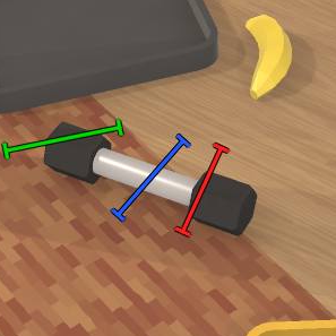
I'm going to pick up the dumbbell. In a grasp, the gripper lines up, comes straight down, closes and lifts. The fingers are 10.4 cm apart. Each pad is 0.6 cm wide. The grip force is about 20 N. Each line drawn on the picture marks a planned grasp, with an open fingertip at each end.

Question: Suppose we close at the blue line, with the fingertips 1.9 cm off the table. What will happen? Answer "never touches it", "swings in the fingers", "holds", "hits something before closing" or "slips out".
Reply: holds
